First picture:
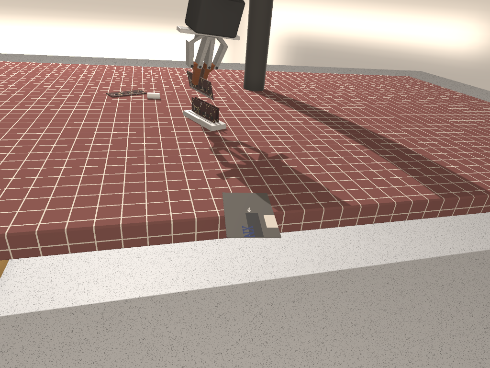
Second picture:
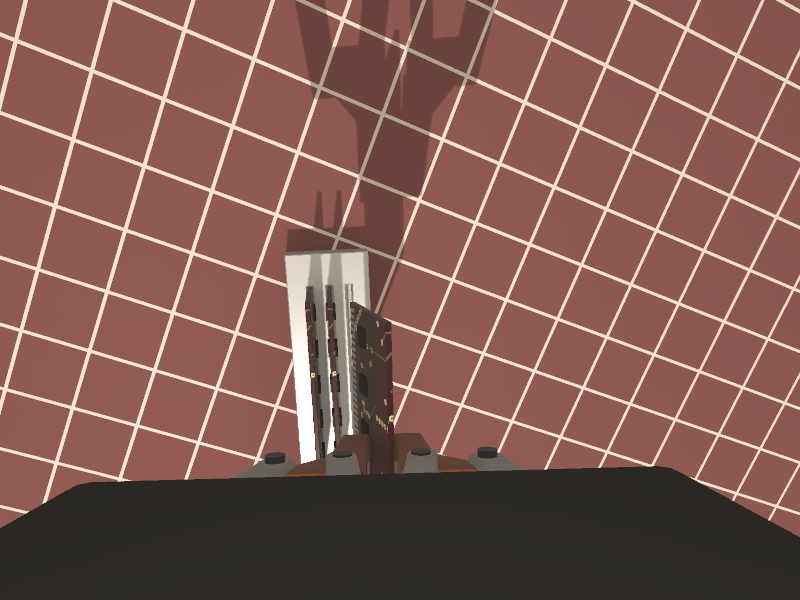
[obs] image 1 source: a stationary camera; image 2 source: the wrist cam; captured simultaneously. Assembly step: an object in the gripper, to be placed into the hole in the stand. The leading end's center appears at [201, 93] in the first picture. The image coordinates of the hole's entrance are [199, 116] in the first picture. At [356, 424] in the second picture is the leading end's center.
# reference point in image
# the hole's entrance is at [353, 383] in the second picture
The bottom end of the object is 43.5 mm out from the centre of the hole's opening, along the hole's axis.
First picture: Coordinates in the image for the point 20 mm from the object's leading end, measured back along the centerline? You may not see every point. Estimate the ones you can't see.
[199, 82]
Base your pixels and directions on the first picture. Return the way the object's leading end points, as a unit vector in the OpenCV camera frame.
[0.09, 0.78, 0.62]
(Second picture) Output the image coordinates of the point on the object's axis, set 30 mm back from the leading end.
[390, 467]
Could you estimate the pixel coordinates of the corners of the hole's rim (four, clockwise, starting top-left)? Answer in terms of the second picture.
[346, 288], [351, 288], [360, 470], [355, 471]
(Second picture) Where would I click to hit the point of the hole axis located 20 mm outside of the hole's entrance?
[356, 403]
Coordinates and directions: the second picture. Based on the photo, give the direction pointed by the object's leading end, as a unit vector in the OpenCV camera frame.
[-0.37, -0.16, 0.92]
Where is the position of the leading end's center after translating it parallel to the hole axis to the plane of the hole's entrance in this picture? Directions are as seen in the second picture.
[351, 375]
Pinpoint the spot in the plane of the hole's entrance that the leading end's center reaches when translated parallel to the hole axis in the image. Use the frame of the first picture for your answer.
[200, 117]
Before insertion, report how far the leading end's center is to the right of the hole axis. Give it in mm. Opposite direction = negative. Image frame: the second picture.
-0.6
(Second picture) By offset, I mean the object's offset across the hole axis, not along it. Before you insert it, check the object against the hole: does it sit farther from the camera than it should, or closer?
Closer
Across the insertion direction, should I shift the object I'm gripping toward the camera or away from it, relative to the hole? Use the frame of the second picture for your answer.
I should shift it away from the camera.
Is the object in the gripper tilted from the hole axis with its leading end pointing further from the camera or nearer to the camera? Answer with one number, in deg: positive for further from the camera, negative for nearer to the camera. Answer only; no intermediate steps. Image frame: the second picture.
1
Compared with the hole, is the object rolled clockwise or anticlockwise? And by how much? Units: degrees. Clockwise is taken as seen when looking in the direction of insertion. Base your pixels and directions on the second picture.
Clockwise, 1°
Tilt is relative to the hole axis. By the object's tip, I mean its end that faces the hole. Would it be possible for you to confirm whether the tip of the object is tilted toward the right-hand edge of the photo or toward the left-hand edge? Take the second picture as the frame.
It is tilted toward the left-hand edge.
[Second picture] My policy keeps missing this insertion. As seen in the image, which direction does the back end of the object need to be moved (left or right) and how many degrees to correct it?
Left, 14 degrees
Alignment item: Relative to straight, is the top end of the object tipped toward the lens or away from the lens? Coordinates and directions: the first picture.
The top end is tipped 9° toward the lens.
